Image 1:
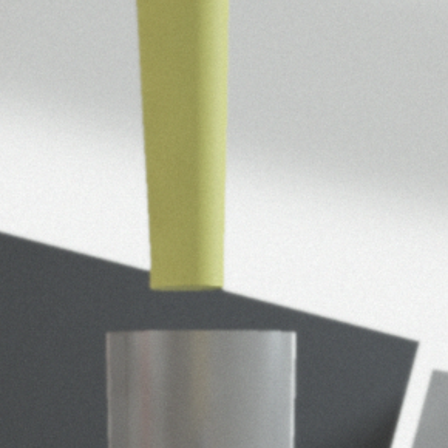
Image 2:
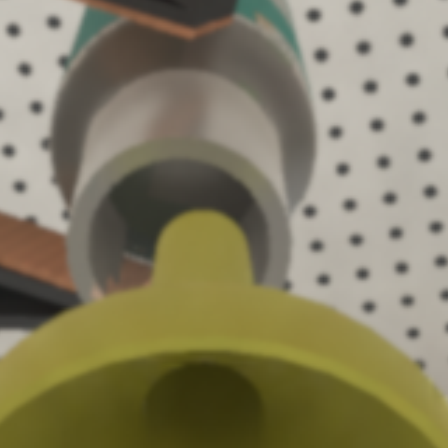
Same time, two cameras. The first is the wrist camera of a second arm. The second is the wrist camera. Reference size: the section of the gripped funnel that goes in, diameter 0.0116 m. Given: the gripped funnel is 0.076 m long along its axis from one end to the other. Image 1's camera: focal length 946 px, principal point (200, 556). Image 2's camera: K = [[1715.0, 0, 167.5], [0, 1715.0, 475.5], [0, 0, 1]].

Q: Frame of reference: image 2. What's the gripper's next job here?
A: It's lined up and straight, so push it straight in.

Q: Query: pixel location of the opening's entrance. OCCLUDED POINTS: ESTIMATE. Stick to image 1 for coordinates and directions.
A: (200, 333)

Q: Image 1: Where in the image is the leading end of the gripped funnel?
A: (187, 287)

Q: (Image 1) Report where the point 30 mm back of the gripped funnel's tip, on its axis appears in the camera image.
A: (182, 29)

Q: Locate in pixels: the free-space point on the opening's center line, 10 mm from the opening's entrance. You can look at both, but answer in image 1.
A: (200, 250)

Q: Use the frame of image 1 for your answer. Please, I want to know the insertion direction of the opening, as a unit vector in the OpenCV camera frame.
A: [0.00, 0.98, 0.20]

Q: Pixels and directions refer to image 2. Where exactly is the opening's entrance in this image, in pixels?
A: (179, 248)

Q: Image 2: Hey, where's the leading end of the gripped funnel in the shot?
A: (202, 255)

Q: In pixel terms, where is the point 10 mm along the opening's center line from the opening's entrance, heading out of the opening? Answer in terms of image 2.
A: (177, 279)

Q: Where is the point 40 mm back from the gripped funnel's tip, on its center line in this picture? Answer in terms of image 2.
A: (203, 404)

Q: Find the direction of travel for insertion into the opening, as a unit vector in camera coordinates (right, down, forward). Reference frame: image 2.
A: [0.02, -0.43, 0.90]

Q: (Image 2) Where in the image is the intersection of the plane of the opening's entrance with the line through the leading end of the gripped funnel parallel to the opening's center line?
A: (202, 238)

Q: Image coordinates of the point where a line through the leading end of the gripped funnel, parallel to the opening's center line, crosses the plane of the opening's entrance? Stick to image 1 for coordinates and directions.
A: (187, 333)
